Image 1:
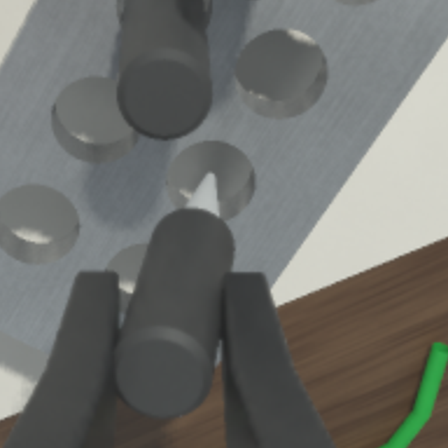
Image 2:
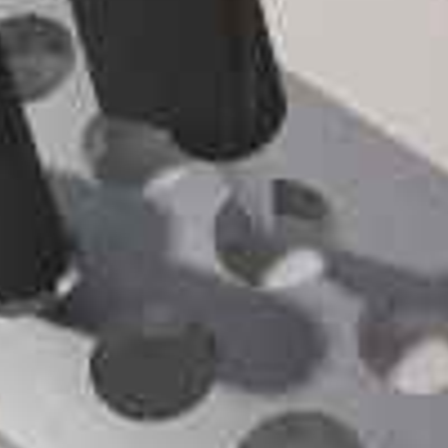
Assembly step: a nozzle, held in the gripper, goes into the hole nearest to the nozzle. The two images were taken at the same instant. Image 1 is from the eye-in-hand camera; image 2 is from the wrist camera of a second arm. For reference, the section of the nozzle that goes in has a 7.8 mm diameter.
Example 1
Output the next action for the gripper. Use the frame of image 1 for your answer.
Swing the nozzle's rear end 6 degrees to the right and 4 degrees away from the viewer, pivoting on its tip. Then slide it straight in.
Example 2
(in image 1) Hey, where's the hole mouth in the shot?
[210, 182]
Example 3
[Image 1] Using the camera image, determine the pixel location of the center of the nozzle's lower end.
[210, 177]
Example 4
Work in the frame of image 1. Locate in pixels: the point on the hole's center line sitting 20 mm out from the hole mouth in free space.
[215, 240]
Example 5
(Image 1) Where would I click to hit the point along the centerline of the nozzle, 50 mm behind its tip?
[174, 319]
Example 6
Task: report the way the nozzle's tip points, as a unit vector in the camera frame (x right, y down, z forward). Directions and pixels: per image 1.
[0.11, -0.42, 0.90]
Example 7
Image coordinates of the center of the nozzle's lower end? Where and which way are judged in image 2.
[266, 231]
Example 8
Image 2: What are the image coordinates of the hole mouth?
[275, 232]
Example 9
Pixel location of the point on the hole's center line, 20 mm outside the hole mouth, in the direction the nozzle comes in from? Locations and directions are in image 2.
[265, 129]
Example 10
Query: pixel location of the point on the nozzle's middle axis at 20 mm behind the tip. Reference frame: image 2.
[238, 147]
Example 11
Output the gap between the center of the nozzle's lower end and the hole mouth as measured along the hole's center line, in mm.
0.3 mm
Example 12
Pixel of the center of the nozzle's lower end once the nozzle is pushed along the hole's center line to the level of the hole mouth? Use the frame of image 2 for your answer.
[266, 232]
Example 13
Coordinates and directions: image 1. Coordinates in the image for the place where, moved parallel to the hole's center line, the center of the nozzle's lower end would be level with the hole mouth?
[210, 177]
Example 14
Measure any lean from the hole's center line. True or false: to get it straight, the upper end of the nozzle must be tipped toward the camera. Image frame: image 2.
False
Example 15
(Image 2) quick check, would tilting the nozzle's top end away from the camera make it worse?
no
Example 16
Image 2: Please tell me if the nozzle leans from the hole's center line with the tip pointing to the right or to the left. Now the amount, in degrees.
right, 5 degrees
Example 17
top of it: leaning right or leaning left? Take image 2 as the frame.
left
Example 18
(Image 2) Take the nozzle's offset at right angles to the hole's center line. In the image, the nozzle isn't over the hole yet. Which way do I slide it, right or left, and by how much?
Right, 1.0 mm
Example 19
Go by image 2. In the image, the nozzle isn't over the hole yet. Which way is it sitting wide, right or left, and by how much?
Left, 1.0 mm
